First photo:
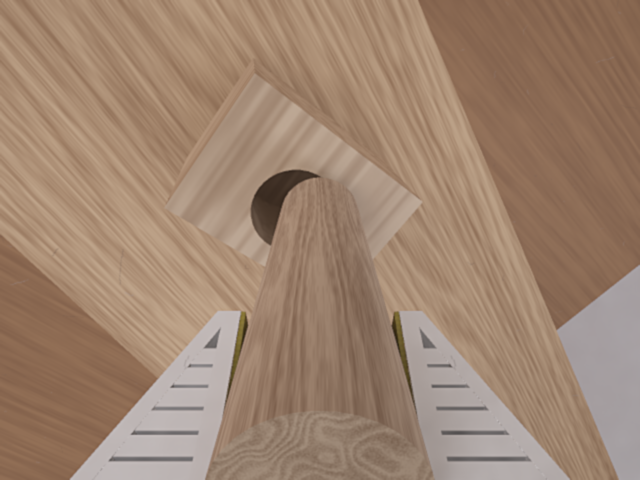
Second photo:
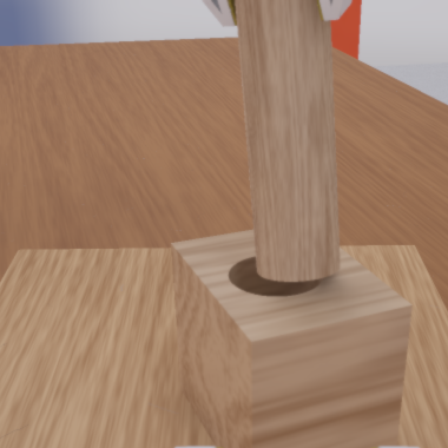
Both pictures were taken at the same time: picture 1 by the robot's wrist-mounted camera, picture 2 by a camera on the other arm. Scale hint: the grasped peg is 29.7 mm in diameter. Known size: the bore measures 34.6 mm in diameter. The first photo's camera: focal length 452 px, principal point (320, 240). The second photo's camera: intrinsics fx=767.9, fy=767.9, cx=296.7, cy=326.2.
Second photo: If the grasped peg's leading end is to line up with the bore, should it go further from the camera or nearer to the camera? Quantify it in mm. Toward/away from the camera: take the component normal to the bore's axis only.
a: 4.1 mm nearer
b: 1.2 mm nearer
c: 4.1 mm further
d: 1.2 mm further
c
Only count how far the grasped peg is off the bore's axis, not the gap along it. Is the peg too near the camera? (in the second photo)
Yes
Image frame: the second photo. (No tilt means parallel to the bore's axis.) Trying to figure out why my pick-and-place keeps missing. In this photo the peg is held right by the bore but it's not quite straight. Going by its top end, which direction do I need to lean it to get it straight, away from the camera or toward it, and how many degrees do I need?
Toward the camera, 9°
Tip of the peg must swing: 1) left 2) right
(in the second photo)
1
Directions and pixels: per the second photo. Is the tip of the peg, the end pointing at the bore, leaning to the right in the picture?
Yes
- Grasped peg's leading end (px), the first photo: (320, 215)
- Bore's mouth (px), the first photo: (295, 212)
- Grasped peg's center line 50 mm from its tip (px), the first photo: (320, 268)
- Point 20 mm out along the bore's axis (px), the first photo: (300, 234)
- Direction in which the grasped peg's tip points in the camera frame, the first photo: [0.00, -0.35, 0.94]
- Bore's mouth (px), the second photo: (275, 274)
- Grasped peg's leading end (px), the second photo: (298, 268)
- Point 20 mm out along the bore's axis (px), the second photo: (276, 223)
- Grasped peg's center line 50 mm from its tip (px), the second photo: (290, 124)
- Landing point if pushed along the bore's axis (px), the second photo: (298, 279)
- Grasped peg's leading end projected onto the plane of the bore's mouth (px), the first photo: (318, 211)
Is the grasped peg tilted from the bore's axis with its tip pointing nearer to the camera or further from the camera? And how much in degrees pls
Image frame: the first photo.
Further, 8°
